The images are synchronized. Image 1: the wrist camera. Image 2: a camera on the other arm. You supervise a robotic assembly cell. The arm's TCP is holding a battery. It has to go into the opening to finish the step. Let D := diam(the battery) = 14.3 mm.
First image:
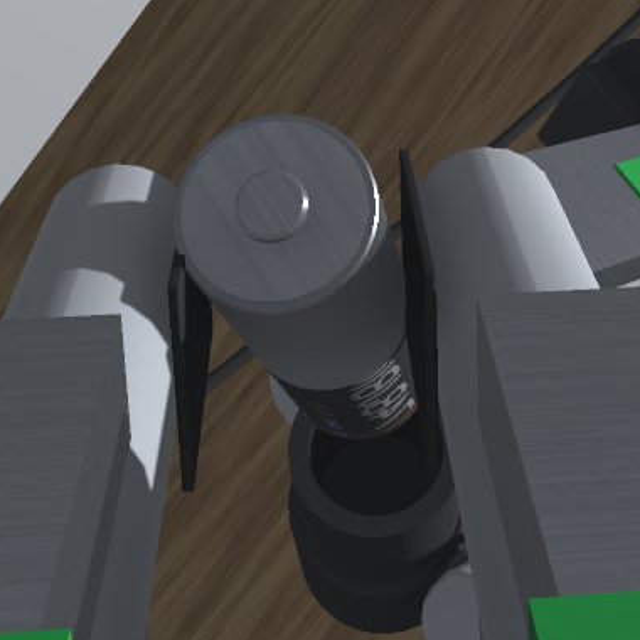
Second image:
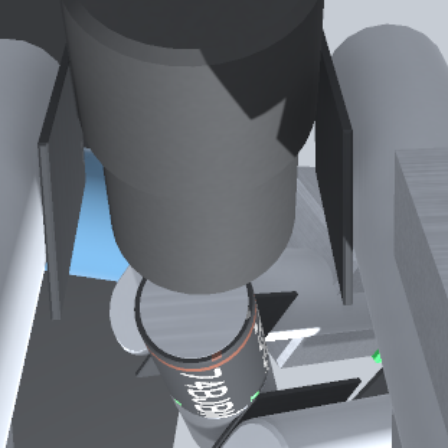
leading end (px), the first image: (360,367)
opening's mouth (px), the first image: (375,447)
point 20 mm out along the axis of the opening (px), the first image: (370,381)
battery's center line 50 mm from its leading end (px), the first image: (273,209)
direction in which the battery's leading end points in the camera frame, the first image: [0.09, 0.42, 0.90]
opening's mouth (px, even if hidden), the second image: (203,210)
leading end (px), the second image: (193,302)
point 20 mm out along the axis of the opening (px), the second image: (207,301)
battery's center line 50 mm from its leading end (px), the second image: (233,411)
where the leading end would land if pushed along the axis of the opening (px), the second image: (188,209)
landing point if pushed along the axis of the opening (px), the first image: (366,436)
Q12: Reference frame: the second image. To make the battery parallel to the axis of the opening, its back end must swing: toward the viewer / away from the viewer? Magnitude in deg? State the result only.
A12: toward, 9°
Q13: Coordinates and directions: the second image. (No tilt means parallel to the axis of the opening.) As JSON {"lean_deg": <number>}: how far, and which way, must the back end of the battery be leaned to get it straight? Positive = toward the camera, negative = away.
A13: {"lean_deg": 9}
